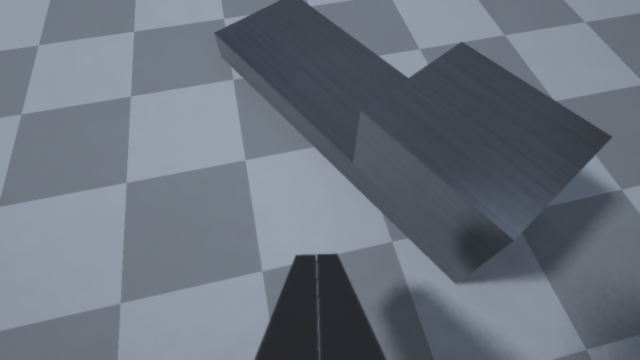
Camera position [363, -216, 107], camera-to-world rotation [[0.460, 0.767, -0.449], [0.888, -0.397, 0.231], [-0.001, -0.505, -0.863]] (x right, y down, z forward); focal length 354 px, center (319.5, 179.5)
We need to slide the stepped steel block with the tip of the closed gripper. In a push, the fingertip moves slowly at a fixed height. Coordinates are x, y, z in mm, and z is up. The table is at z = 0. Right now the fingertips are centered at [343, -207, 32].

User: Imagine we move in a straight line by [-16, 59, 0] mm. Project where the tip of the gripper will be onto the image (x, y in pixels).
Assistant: [482, 118]

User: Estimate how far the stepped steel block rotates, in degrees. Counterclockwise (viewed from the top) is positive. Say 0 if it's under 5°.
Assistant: 22
